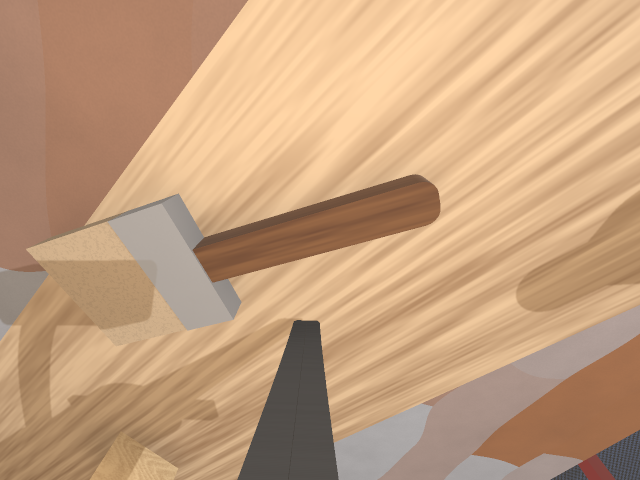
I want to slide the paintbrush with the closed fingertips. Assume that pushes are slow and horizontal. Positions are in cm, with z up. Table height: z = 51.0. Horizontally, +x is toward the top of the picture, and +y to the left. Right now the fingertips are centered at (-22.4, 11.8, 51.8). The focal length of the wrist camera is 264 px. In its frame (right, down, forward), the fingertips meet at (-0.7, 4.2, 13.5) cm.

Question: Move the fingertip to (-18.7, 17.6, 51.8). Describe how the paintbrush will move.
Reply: It slides along with almost no turn.

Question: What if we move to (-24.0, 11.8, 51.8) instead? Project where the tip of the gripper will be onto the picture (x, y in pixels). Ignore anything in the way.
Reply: (307, 345)
